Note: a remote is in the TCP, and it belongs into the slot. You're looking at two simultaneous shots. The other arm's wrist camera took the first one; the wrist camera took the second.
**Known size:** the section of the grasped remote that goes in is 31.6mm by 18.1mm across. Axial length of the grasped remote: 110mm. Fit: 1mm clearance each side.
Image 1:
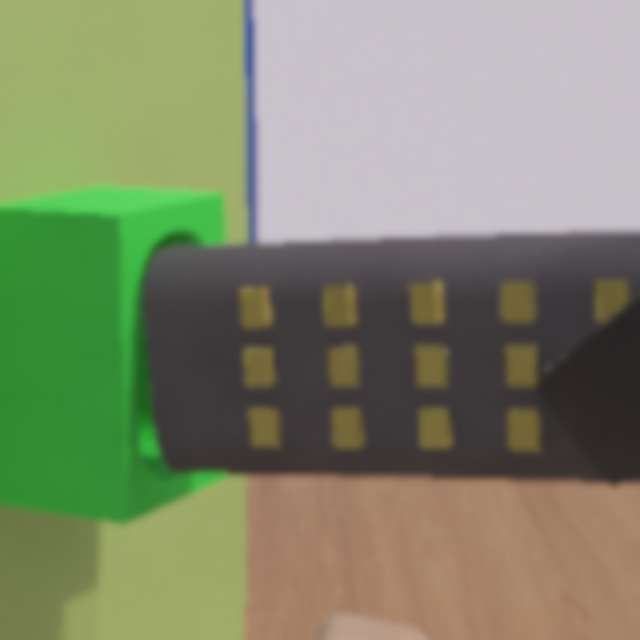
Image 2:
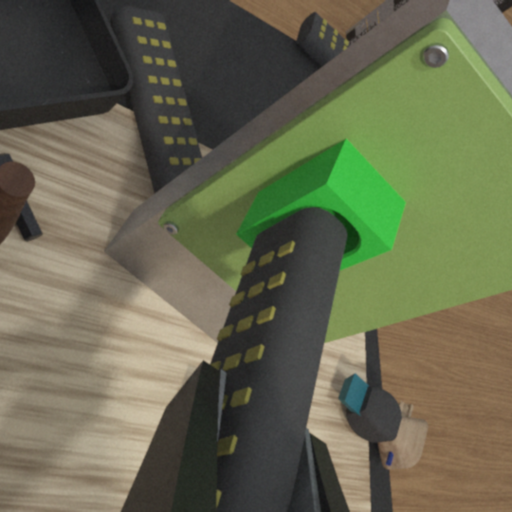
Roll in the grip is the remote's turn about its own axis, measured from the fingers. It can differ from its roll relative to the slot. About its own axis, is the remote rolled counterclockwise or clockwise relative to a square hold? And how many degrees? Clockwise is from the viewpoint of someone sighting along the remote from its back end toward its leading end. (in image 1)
Clockwise, 13.8°

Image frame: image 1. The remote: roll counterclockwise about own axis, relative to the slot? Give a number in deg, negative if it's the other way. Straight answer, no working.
-2.1

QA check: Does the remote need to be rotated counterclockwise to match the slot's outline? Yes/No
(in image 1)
Yes

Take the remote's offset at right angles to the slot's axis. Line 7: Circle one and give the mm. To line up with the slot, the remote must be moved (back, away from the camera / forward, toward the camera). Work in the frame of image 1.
Back, away from the camera, 3.6 mm

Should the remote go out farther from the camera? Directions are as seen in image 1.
Yes

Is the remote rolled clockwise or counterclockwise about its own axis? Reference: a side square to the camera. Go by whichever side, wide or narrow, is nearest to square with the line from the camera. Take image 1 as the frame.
Counterclockwise

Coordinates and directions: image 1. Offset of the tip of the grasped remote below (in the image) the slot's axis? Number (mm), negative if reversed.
0.8

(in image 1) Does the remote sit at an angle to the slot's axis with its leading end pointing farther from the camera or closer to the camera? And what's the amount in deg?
Closer, 1.3°

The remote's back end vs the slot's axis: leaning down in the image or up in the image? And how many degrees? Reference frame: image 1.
Up, 6.7°
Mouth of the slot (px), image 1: (177, 354)
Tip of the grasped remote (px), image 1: (176, 360)
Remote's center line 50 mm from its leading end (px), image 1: (520, 356)
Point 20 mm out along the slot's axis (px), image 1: (304, 368)
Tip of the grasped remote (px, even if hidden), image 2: (299, 238)
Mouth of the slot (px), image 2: (309, 241)
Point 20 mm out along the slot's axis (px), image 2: (289, 288)
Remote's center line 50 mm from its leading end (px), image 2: (261, 371)
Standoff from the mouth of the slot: 2.0 mm
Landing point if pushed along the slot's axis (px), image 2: (301, 234)
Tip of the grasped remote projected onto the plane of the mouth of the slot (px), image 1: (164, 358)

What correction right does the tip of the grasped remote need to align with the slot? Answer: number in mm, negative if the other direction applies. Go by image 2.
3.2

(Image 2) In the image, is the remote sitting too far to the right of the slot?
No
